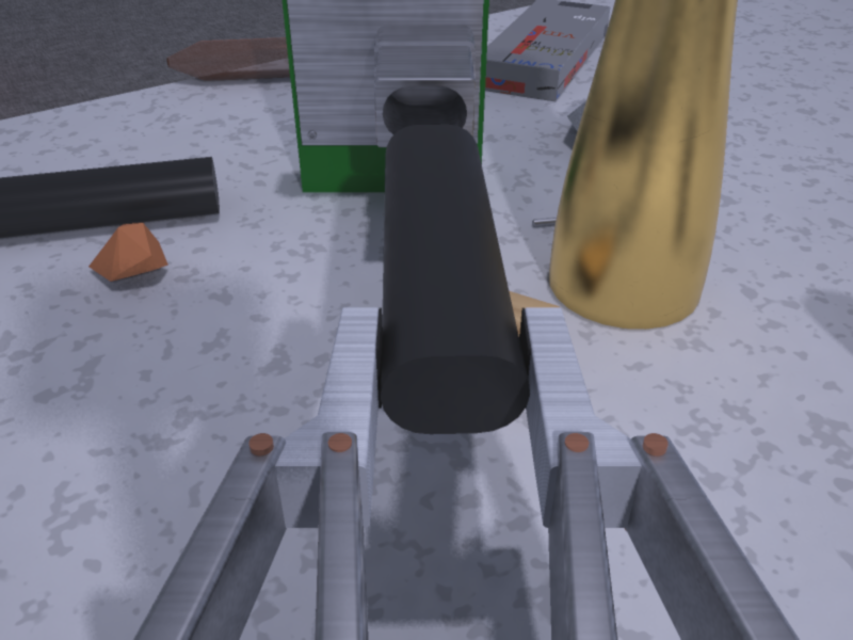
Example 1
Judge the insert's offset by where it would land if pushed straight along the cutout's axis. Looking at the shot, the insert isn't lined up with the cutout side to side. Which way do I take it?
Left
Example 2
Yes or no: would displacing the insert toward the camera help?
No
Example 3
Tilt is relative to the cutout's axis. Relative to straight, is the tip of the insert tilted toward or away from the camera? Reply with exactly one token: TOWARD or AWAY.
AWAY
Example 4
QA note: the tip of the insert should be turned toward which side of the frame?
Right
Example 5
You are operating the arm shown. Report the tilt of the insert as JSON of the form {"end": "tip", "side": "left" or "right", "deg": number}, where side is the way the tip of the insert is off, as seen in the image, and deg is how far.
{"end": "tip", "side": "left", "deg": 2}
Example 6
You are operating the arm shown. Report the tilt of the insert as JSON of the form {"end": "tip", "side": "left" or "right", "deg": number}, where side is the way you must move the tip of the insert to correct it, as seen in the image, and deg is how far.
{"end": "tip", "side": "right", "deg": 2}
